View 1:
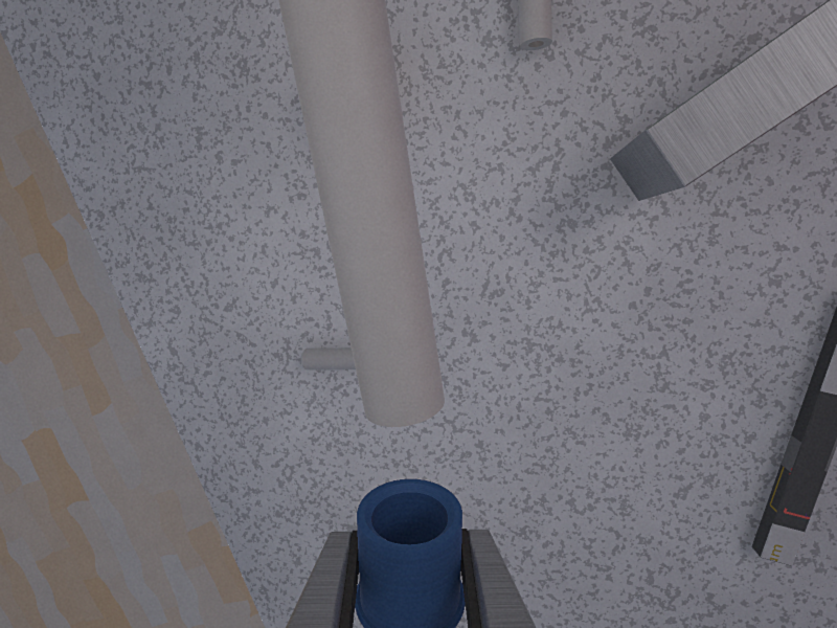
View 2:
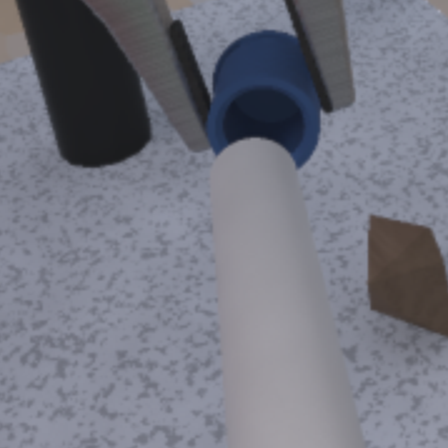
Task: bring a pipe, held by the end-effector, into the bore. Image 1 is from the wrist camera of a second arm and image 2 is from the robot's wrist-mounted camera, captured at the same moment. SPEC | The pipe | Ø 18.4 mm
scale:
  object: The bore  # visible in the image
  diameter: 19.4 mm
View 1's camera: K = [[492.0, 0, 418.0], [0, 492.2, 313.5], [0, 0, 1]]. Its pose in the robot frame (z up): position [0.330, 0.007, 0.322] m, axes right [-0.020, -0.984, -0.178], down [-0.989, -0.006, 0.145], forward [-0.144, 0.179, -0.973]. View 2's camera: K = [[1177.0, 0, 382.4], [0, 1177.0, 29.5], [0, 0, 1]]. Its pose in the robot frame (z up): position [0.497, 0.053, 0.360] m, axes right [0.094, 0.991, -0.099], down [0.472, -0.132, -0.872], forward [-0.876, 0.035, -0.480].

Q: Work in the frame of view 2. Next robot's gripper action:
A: Swing the pipe's tail end 7° left and 5° to the far side, pivoting on its tip. Shift the pipe 3.0 mm to the far side. Then slide it straight in.

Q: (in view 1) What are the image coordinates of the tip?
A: (404, 404)

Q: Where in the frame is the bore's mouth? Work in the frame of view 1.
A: (409, 511)

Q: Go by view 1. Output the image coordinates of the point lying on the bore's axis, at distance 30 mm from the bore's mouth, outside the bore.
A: (409, 403)

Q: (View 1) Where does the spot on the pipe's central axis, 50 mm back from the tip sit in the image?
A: (364, 180)

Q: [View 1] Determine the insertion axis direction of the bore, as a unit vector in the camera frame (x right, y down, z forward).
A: [0.00, 0.96, 0.29]

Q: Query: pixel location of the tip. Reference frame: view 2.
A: (253, 179)

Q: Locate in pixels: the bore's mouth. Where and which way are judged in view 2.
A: (263, 129)

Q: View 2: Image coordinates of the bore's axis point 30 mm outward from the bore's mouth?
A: (254, 189)

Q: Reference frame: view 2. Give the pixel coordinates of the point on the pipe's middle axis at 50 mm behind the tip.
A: (272, 296)

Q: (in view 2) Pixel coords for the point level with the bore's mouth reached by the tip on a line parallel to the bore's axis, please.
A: (263, 117)

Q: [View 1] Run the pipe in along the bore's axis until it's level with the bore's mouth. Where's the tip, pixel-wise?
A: (405, 519)

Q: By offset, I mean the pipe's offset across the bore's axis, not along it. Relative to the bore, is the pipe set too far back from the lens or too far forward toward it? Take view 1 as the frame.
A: Too far forward toward the lens, 2.9 mm.

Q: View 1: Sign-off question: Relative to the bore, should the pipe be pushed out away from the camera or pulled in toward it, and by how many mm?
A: Out away from the camera, 2.9 mm
